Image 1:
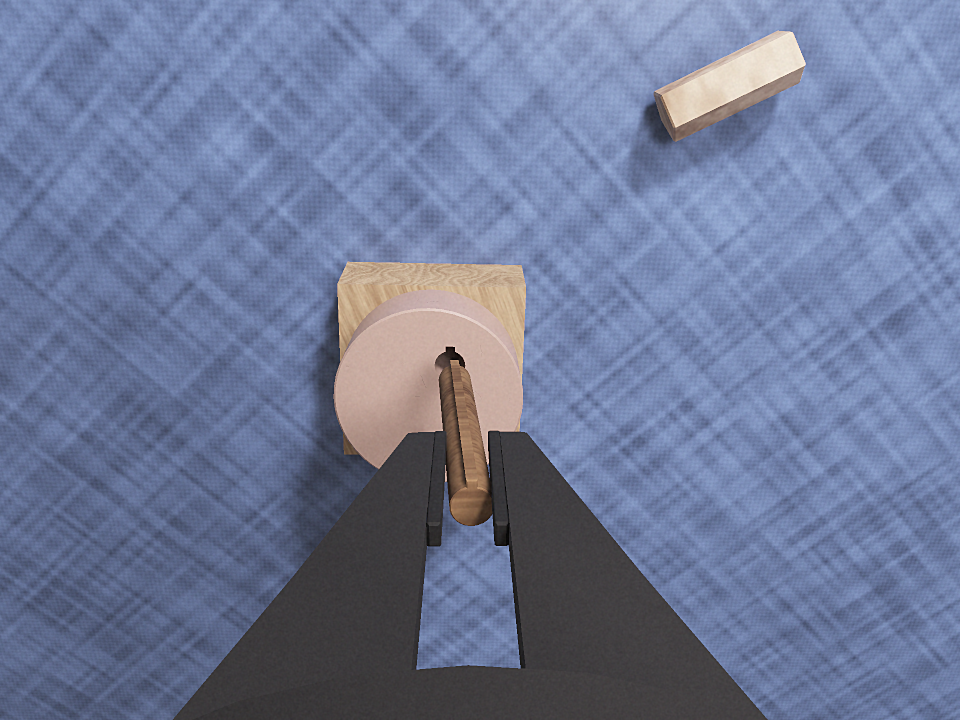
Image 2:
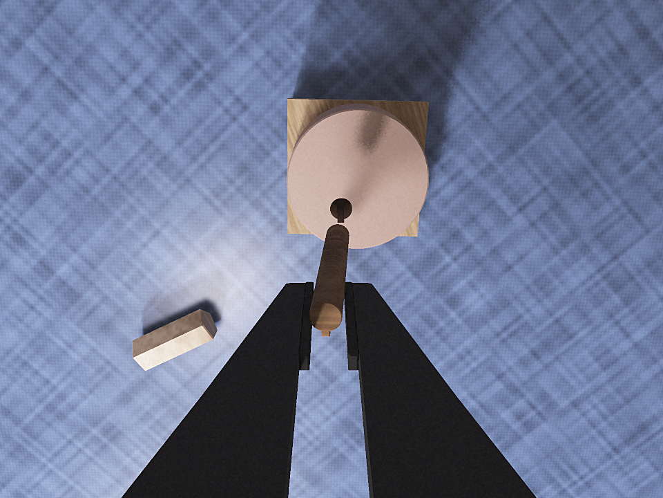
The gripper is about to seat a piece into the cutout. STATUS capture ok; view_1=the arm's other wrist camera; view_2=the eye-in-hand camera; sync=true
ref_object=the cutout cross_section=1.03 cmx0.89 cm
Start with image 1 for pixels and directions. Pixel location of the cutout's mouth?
[449, 365]
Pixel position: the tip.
[454, 379]
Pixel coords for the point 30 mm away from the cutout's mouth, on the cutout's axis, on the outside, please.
[447, 406]
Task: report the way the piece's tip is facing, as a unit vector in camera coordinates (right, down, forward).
[-0.08, -0.34, 0.94]
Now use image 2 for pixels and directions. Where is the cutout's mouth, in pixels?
[341, 208]
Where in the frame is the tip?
[337, 234]
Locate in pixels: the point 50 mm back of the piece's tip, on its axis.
[329, 292]
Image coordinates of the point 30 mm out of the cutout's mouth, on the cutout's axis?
[343, 232]
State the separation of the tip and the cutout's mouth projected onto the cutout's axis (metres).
0.021 m
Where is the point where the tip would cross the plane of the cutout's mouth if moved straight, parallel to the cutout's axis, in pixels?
[336, 218]
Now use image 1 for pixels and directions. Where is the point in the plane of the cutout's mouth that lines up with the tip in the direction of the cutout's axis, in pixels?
[455, 353]
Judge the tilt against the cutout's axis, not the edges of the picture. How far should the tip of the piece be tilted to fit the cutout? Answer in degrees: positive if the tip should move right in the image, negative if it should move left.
+4°
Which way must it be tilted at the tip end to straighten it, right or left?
right
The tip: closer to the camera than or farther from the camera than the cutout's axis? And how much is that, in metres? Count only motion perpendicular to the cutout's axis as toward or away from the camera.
Closer, 0.004 m
